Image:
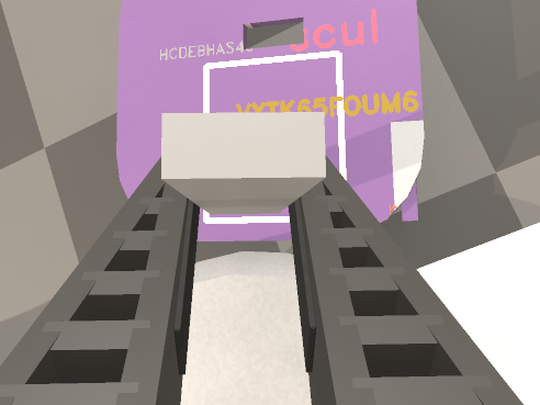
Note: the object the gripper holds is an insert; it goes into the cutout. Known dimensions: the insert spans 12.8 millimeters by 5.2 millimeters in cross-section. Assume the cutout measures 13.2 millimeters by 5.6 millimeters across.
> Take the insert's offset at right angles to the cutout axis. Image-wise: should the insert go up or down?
Up
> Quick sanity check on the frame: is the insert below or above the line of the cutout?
Below
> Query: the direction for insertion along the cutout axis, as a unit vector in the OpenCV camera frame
[0.27, 0.13, 0.95]
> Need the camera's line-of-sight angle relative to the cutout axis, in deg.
24
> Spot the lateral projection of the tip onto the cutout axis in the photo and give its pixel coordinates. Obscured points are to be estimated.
(260, 16)
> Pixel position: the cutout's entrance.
(273, 33)
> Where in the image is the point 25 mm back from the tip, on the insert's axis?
(244, 188)
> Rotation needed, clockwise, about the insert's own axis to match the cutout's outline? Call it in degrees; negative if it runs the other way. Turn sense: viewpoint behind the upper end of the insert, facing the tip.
0
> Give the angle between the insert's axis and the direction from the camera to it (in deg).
4
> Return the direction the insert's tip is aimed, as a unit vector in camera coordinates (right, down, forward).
[-0.02, 0.16, 0.99]
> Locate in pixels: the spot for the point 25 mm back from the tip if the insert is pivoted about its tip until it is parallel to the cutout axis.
(194, 192)
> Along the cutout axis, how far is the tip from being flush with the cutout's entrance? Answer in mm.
10.2 mm
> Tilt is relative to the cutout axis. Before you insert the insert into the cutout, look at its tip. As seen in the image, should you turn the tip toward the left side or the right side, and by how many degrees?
The right side, 17 degrees
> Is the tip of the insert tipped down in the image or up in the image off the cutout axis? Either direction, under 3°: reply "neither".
neither
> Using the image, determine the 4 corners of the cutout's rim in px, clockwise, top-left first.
(243, 24), (303, 17), (304, 43), (243, 49)
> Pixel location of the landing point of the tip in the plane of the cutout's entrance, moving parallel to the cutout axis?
(258, 202)
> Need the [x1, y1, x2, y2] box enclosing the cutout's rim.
[243, 17, 304, 49]
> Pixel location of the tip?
(244, 200)
